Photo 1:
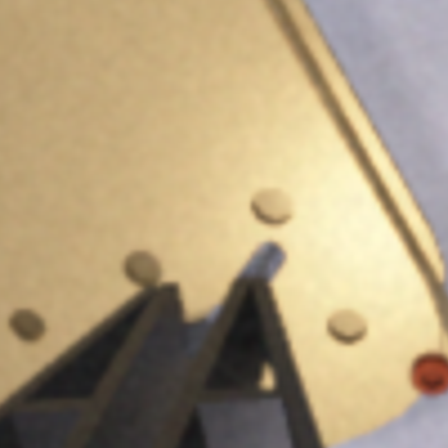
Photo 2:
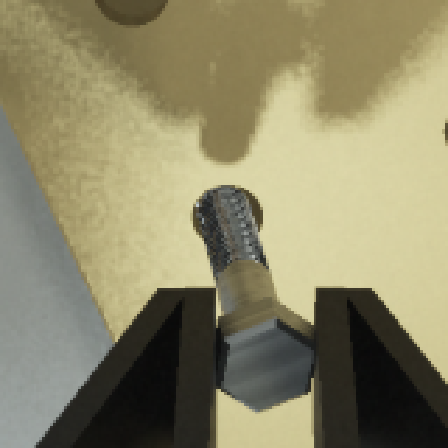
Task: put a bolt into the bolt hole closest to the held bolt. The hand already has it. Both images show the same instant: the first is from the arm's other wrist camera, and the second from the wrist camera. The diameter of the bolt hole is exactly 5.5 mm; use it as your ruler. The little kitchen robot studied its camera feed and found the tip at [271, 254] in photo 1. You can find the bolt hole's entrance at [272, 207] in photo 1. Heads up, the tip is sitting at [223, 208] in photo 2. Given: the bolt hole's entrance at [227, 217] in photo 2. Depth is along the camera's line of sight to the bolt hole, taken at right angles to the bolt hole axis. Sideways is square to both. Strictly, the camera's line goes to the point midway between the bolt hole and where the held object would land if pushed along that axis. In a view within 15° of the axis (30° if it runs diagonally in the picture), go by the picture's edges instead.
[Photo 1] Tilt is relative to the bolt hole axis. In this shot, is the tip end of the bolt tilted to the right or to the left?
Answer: It's tilted to the right.

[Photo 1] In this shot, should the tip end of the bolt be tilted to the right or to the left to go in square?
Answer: It should be tilted to the left.

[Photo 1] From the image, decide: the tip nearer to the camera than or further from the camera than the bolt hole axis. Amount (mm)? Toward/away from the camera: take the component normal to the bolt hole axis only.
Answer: further, 3.1 mm

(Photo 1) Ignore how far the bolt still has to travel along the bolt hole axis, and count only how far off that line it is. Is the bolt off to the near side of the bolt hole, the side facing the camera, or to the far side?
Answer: far
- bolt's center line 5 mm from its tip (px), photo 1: [259, 272]
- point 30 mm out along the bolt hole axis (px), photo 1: [227, 331]
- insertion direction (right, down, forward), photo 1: [-0.01, -0.47, 0.88]
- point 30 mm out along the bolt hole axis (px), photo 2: [221, 421]
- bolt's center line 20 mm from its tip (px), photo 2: [262, 349]
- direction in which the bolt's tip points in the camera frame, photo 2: [-0.14, -0.51, 0.85]
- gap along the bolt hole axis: 6.0 mm
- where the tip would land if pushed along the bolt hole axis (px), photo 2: [224, 174]
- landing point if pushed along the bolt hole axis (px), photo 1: [279, 232]

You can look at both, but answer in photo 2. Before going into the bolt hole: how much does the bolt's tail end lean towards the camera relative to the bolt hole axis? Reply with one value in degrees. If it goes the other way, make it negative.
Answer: -2

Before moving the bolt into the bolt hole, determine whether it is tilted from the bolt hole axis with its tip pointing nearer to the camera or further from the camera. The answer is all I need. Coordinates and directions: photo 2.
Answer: nearer

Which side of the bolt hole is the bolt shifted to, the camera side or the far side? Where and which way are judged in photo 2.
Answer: The camera side, 3.5 mm.

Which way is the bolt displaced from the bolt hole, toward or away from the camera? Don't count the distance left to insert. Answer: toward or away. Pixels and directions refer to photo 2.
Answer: toward
